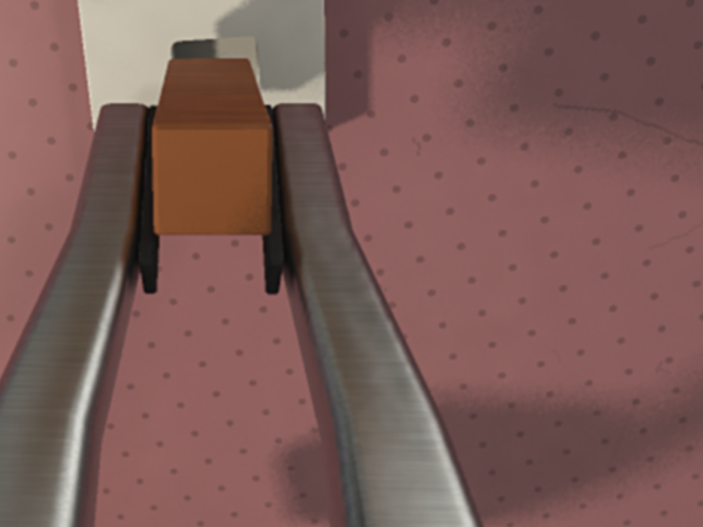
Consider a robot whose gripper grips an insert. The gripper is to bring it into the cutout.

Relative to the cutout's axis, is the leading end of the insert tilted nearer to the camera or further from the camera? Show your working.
If it were straight, the insert would be seen about 19° from end-on
It's seen about 14° from end-on
Its rear end leans 19 - 14 = 5° nearer to the camera, so its leading end points further from the camera
Answer: further
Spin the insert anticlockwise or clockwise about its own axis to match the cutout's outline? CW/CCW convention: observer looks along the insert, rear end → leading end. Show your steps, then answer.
Across its leading end, its midline runs from [172, 97] to [246, 97]
Matched to the cutout, that would run from [172, 99] to [246, 95]
So it's rolled about 3° clockwise
Answer: anticlockwise
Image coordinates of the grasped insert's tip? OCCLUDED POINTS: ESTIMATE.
[209, 97]
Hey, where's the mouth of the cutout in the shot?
[216, 80]
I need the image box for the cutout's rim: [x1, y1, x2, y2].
[170, 35, 261, 123]
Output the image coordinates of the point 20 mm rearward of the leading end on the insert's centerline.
[210, 129]
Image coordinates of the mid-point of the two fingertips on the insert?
[210, 122]
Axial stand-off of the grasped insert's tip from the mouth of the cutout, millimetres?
9.5 mm
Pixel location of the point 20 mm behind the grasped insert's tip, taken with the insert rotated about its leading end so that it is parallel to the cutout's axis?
[209, 140]
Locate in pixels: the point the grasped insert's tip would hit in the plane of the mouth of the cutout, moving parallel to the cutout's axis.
[208, 81]
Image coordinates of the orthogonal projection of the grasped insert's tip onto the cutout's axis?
[217, 96]
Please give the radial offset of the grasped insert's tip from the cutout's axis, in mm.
1.5
